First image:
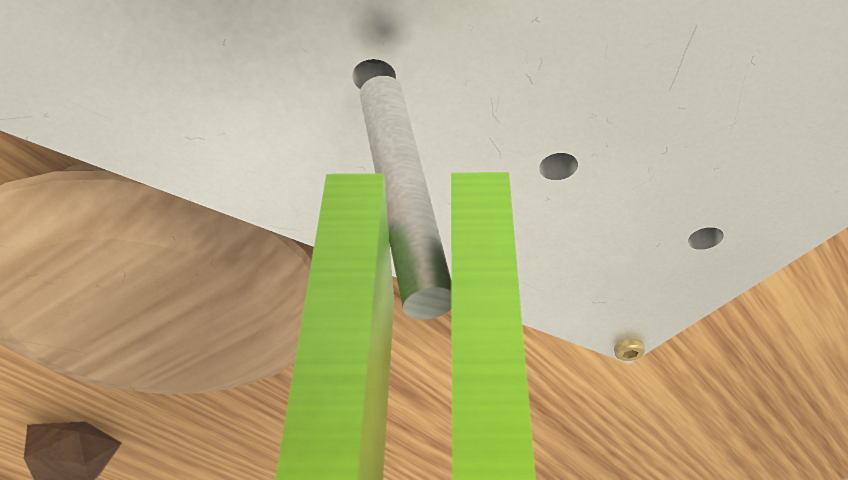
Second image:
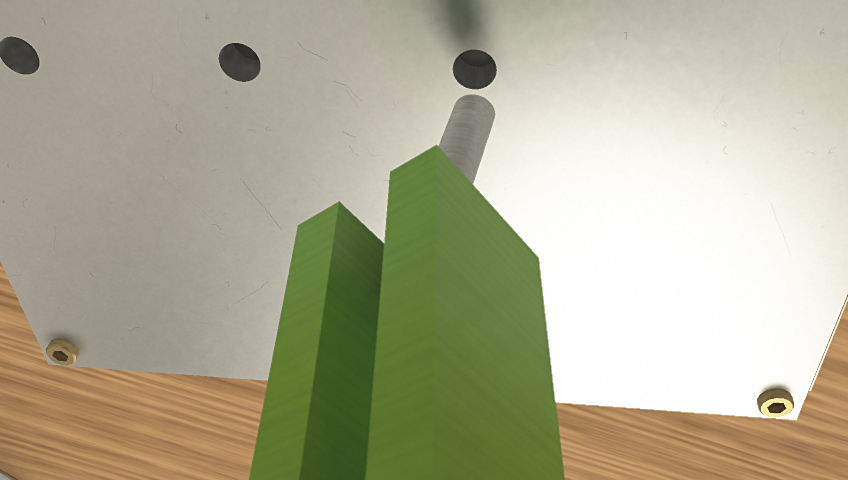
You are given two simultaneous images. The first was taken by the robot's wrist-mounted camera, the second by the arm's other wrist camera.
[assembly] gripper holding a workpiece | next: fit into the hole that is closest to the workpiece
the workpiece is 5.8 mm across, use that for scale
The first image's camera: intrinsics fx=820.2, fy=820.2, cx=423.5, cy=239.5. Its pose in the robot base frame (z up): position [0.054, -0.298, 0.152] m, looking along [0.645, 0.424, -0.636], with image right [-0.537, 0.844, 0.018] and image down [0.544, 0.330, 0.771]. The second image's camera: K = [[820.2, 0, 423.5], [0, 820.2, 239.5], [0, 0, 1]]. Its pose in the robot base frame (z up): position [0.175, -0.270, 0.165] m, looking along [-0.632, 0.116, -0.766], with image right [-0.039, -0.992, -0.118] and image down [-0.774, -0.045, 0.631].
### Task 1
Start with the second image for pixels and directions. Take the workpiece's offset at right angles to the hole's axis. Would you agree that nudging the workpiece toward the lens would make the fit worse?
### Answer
No
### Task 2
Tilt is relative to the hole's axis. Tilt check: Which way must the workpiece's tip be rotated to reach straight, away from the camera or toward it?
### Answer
The tip must be rotated 6.1° away from the camera.
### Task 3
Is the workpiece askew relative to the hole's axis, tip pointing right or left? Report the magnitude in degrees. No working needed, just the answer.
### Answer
Right, 7.2°
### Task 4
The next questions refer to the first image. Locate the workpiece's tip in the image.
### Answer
[380, 93]
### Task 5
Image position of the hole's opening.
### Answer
[374, 76]
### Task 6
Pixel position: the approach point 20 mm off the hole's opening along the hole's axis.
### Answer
[370, 178]
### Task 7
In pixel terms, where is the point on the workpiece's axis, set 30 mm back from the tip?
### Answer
[421, 267]
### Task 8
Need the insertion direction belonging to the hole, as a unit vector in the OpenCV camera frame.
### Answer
[-0.02, -0.77, 0.64]
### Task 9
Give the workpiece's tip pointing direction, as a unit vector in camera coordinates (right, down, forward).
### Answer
[-0.18, -0.76, 0.63]
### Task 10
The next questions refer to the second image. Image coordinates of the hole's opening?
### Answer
[474, 69]
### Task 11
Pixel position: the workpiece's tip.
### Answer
[474, 112]
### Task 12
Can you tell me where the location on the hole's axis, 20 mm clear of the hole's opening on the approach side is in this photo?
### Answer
[463, 147]
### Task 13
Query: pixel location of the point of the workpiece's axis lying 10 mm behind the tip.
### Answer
[458, 157]
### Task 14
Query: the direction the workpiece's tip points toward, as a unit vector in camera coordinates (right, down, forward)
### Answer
[0.25, -0.69, 0.68]
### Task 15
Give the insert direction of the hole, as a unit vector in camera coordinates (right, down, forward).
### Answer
[0.12, -0.63, 0.77]
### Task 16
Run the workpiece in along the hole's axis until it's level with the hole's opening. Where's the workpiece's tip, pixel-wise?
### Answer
[477, 88]
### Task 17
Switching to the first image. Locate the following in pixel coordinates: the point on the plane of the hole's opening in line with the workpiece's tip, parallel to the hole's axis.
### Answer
[381, 61]
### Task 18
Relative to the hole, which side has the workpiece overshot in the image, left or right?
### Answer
Right
